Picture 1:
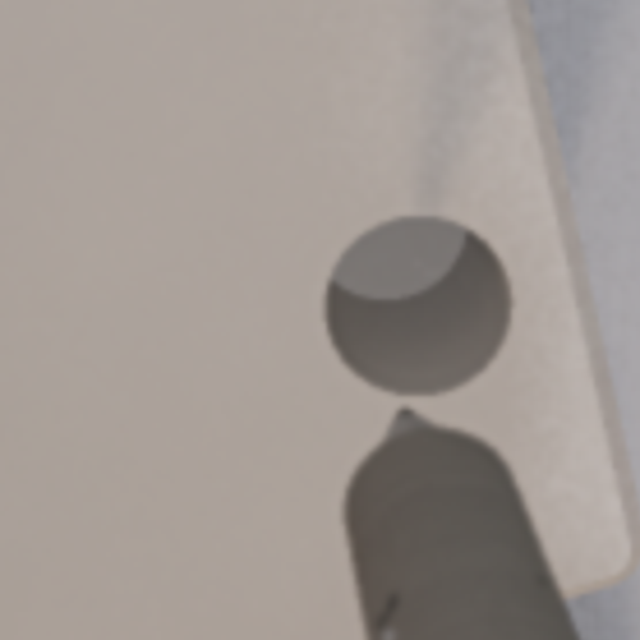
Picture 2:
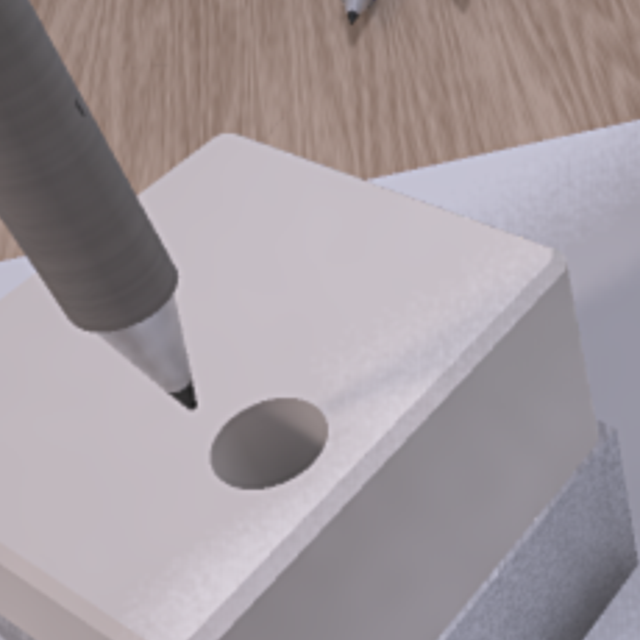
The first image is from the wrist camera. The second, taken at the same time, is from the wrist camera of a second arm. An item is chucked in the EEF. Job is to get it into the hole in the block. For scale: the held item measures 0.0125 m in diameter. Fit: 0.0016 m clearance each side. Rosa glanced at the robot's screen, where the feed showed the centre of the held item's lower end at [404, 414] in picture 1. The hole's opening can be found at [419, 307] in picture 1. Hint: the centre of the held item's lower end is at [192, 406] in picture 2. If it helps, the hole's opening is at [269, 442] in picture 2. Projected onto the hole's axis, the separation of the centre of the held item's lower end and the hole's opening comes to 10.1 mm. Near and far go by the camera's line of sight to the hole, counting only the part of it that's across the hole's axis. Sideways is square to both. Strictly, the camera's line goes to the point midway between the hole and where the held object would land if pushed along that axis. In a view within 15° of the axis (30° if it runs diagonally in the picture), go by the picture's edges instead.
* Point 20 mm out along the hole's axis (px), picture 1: [448, 383]
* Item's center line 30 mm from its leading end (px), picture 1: [450, 571]
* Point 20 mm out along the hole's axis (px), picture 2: [212, 333]
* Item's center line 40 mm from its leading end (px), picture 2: [28, 138]
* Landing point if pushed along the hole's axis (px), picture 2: [222, 458]
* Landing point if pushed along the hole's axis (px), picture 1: [392, 374]

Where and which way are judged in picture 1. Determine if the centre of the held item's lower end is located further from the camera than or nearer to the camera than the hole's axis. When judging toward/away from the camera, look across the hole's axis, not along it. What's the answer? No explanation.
Further
